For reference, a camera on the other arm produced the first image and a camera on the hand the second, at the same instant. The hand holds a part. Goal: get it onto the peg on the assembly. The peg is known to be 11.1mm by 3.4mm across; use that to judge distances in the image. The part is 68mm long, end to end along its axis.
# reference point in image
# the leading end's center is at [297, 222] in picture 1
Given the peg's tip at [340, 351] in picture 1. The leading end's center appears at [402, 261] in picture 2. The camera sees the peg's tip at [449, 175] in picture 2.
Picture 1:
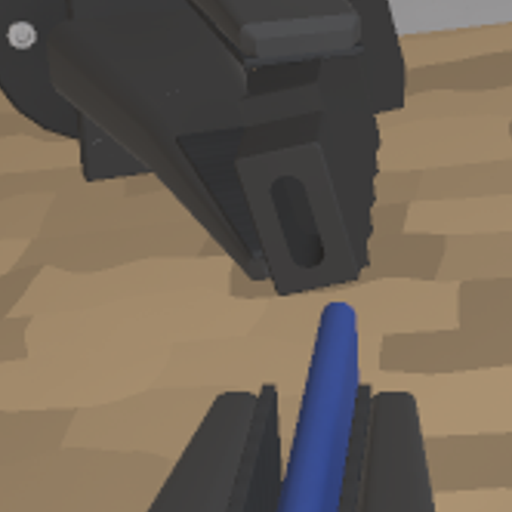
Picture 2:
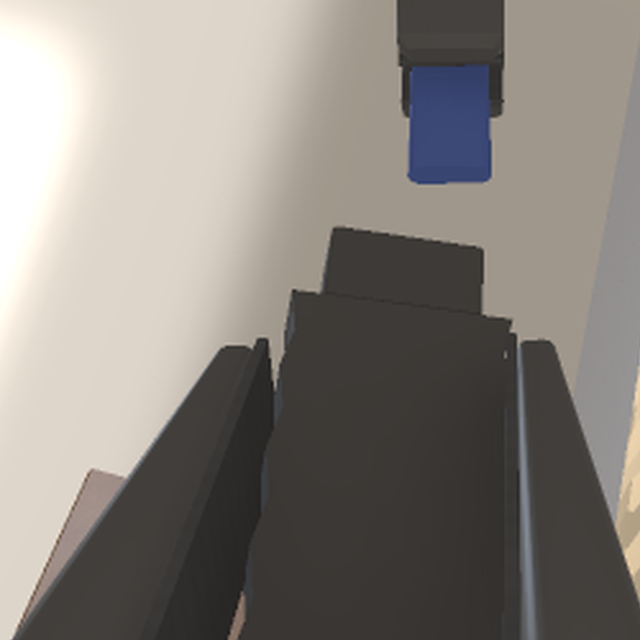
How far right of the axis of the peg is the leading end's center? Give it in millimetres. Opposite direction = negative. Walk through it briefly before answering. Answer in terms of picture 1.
Leading end at [297, 222], peg at [340, 351]
Gap along the axis ≈ 18.5 mm
Pushed straight on, it lands at [273, 303]
Its miss has a component of 76.3 px left
Scale that way ≈ 10.34 px/mm
Offset = 76.3 / 10.34 = 7.4 mm
=> -7.4
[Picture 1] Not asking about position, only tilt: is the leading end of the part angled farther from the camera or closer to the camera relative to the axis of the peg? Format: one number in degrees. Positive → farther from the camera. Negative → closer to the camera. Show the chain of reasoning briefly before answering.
Leading end at [297, 222]
50 mm back along its center line: [330, 66]
If it were straight, that would be at [341, 75]
The difference has a component of 5.9 px closer to the camera
At about 6.55 px/mm, that's 5.9 / 6.55 = 0.9 mm
Its rear end leans asin(0.9 / 50) = 1° that way, so its leading end points farther from the camera
=> 1
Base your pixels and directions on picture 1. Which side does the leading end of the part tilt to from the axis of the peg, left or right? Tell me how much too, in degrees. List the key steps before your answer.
Leading end at [297, 222]
50 mm back along its center line: [330, 66]
If it were straight, that would be at [341, 75]
The difference has a component of 12.9 px left
At about 7.01 px/mm, that's 12.9 / 7.01 = 1.8 mm
Its rear end leans asin(1.8 / 50) = 2° that way, so its leading end points right
=> right, 2 degrees
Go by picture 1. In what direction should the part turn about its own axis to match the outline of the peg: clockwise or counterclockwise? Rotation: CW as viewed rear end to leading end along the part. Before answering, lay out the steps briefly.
Across its leading end, its midline runs from [255, 231] to [340, 213]
Matched to the peg, that would run from [253, 223] to [342, 221]
So it's rolled about 13° clockwise
=> counterclockwise
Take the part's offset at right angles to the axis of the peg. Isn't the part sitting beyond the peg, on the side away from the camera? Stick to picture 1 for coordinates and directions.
No
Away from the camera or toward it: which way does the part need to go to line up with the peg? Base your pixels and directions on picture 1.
away
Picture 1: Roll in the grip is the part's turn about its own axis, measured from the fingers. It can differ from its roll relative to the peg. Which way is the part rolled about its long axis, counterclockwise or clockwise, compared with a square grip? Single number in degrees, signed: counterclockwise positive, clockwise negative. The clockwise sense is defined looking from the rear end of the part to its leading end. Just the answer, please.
-15
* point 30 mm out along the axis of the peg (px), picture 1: [364, 221]
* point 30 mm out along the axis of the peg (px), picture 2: [449, 375]
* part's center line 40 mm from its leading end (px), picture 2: [375, 611]
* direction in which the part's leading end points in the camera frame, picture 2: [-0.01, -0.70, 0.71]
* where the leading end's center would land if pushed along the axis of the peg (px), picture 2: [407, 143]
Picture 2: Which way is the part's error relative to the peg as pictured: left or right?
Left
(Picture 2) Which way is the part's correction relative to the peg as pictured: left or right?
Right
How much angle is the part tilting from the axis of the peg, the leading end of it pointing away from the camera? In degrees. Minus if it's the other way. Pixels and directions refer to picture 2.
2
